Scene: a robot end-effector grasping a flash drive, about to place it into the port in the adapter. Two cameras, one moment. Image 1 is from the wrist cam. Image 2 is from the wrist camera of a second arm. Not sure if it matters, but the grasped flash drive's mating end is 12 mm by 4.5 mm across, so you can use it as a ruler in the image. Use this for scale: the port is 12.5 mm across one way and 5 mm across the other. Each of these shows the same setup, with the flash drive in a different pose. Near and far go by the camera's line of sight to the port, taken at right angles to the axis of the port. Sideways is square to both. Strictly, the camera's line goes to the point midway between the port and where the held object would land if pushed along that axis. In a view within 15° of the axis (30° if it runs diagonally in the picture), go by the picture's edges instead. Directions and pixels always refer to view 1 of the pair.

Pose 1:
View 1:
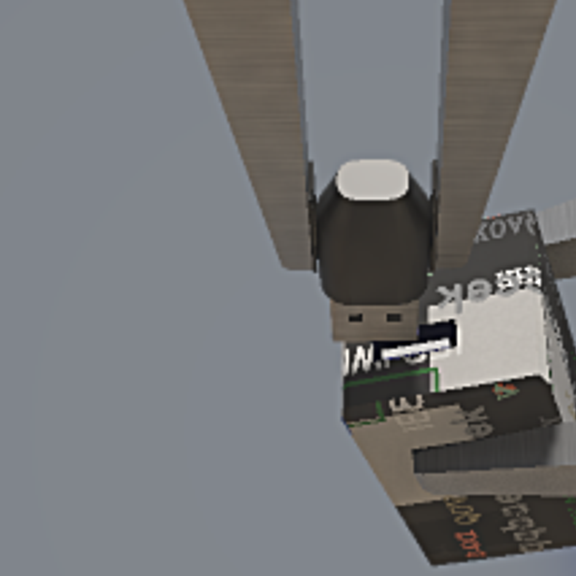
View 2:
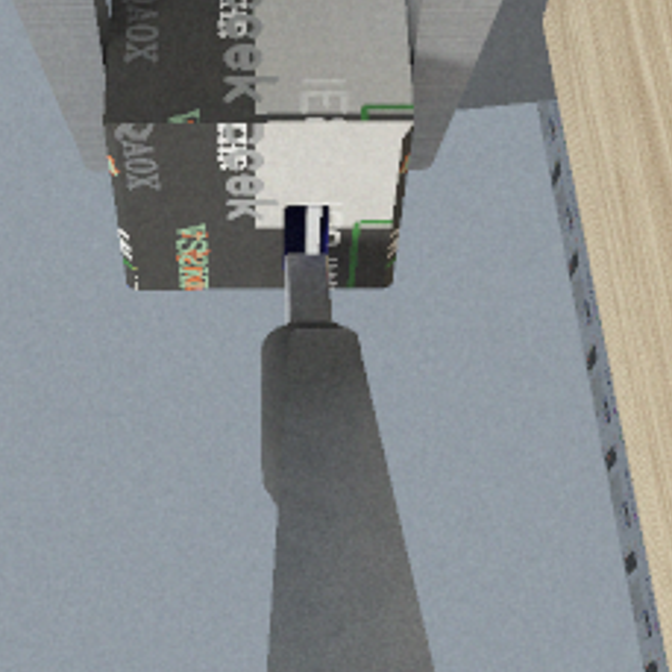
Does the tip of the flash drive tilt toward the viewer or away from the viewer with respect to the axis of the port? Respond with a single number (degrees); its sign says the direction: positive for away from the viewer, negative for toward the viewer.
+6
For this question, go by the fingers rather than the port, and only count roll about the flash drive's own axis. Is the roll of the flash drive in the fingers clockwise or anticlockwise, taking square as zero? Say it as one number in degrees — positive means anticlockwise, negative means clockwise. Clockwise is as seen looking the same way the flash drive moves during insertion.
0
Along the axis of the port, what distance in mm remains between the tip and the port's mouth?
4.4 mm

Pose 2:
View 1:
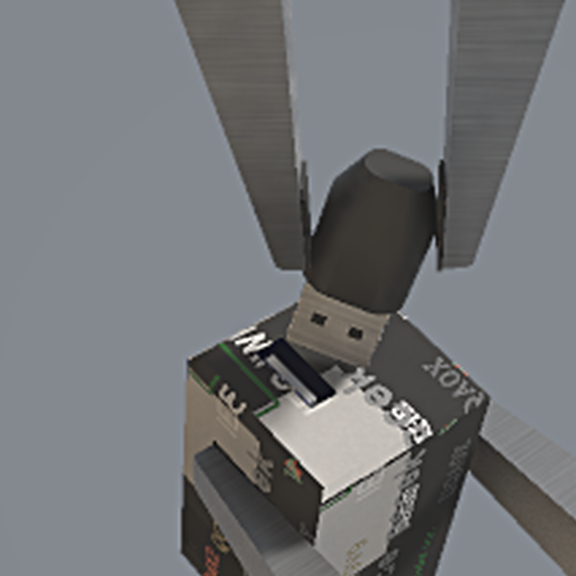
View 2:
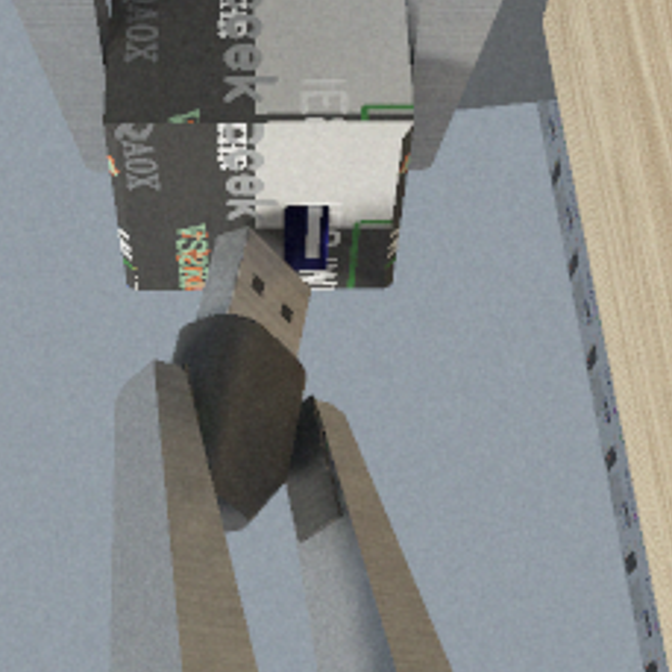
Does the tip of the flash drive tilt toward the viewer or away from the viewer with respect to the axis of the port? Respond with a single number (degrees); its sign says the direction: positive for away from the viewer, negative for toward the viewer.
-6
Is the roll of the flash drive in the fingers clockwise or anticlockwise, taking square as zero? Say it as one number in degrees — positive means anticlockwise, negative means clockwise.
-13
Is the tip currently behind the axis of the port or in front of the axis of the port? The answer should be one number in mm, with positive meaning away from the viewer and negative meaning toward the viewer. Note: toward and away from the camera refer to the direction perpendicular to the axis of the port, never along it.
+2.4
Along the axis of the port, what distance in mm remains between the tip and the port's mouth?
3.8 mm

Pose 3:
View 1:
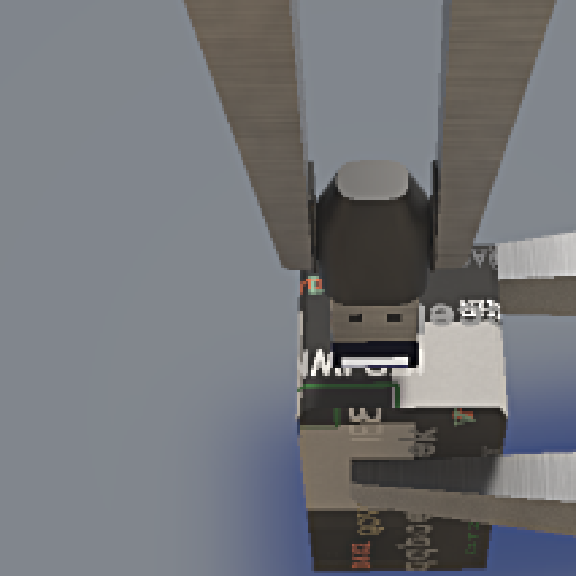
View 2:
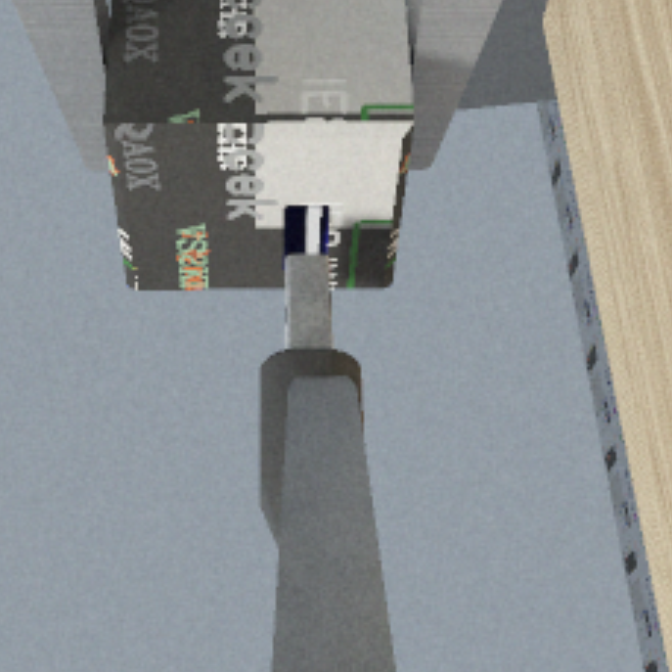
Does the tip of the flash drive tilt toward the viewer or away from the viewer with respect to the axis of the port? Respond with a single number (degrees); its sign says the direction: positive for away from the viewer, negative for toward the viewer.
0
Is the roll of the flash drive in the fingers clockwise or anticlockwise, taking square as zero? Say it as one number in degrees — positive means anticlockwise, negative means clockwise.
0
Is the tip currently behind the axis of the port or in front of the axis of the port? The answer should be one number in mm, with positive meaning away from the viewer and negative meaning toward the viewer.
0.0
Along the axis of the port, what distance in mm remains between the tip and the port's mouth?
6.0 mm
